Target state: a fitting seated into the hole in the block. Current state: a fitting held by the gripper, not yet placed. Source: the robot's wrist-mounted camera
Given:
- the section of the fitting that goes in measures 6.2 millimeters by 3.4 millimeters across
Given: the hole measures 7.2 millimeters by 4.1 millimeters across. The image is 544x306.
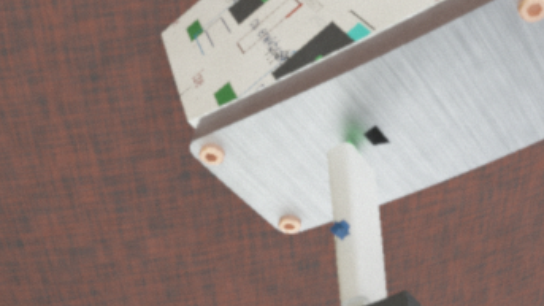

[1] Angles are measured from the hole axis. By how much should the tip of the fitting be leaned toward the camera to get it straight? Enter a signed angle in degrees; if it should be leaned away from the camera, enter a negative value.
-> 5°
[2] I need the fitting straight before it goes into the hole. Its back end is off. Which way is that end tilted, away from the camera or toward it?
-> Toward the camera.
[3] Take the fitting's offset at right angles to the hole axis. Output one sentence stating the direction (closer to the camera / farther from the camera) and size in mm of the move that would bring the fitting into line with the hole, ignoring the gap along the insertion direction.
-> Move it 3.6 mm closer to the camera.
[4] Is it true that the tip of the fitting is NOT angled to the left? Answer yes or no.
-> no
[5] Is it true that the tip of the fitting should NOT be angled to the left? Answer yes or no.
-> yes
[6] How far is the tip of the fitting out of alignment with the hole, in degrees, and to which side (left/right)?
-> 5 degrees, left
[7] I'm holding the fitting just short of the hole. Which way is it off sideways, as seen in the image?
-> Left.
